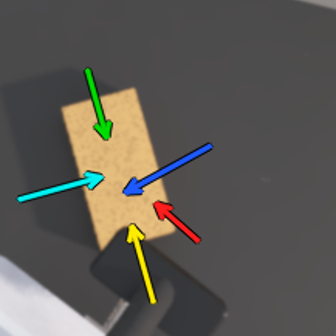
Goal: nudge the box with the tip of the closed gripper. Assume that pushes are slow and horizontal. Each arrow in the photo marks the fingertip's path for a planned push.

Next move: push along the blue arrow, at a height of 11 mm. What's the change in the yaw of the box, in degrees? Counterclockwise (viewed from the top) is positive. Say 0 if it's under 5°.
-34
